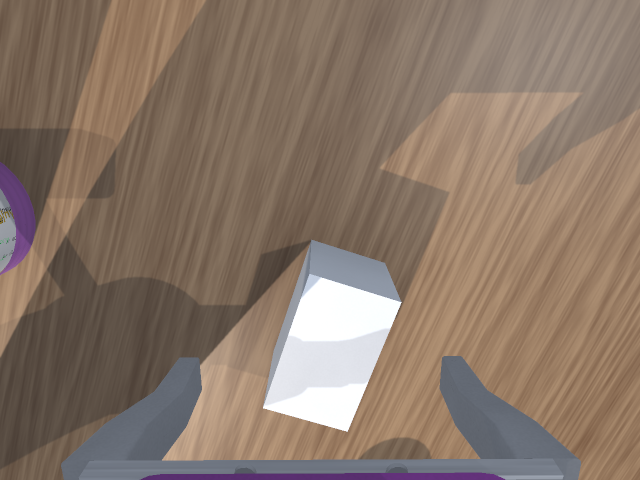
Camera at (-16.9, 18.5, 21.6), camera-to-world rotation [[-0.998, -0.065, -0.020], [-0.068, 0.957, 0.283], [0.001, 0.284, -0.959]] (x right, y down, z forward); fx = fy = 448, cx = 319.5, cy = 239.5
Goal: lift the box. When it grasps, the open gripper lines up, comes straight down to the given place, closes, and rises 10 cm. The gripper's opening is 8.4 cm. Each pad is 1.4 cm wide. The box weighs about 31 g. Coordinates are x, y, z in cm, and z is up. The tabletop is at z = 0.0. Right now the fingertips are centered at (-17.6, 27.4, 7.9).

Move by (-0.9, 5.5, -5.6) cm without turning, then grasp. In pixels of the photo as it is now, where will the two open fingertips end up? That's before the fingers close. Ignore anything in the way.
(248, 405) and (414, 405)

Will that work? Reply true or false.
false

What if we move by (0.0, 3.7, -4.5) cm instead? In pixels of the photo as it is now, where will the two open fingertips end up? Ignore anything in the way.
(225, 388) and (404, 387)

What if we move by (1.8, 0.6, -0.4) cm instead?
(155, 380) and (387, 379)

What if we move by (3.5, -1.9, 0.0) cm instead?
(94, 319) and (344, 318)
